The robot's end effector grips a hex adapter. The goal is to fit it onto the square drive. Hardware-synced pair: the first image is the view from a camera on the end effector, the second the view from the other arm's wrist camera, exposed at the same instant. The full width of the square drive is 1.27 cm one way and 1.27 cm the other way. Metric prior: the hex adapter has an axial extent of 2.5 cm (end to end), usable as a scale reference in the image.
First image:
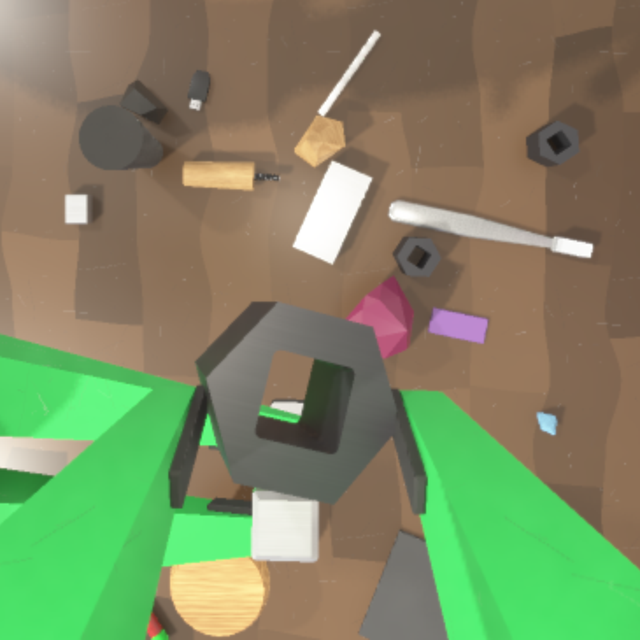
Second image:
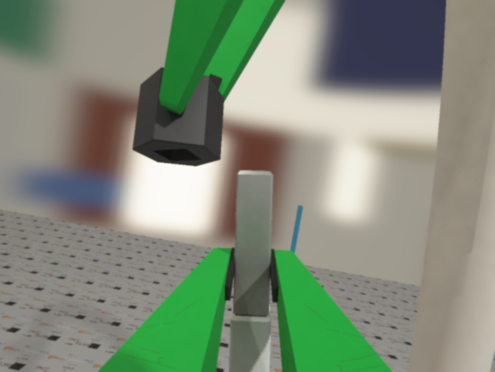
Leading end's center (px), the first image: [274, 380]
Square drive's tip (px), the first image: [284, 528]
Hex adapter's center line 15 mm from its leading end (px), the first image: [291, 392]
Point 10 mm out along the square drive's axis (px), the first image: [283, 548]
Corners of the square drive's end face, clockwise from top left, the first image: [257, 498], [312, 500], [312, 558], [256, 557]
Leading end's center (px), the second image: [178, 155]
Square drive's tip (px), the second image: [255, 171]
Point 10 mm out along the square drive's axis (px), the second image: [256, 143]
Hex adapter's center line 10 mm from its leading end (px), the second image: [180, 129]
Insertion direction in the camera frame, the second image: [-0.03, 1.00, 0.03]
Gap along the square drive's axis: 4.8 mm
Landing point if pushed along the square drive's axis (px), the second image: [177, 168]
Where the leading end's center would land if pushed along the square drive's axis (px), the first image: [274, 377]
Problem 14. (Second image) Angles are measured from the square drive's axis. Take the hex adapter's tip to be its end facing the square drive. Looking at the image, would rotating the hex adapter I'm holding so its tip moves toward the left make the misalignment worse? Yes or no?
Yes
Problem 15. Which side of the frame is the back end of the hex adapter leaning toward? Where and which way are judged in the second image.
Right
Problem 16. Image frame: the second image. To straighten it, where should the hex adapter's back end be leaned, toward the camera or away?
It should be leaned toward the camera.
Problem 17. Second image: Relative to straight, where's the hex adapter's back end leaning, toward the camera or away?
It's leaning away from the camera.
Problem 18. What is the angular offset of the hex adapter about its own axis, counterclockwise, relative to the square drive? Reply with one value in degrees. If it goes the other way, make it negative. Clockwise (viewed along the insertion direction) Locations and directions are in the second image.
-14
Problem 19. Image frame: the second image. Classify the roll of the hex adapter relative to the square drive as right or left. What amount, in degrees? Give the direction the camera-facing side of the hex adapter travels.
14 degrees left
